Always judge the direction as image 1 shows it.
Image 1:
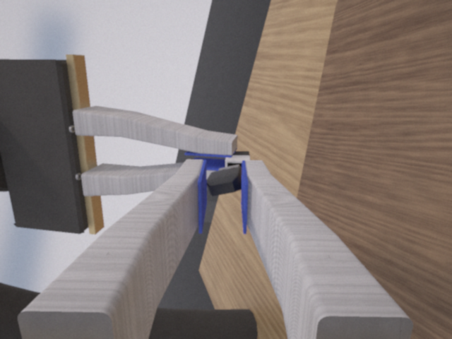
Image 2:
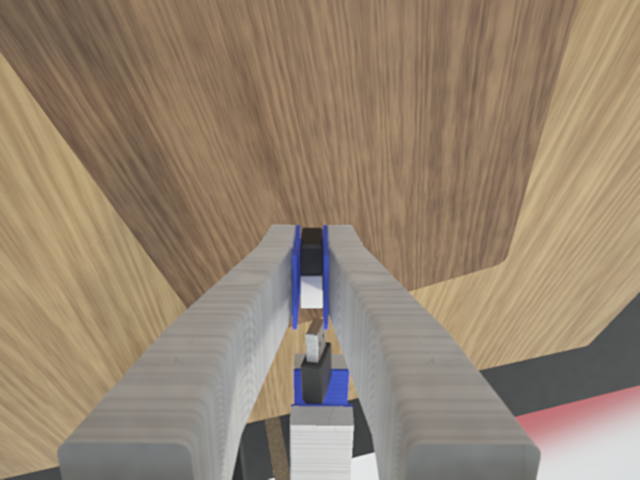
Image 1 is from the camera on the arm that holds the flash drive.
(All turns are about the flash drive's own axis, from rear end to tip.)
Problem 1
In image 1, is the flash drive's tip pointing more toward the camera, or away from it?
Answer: Away
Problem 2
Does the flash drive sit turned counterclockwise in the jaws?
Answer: Yes
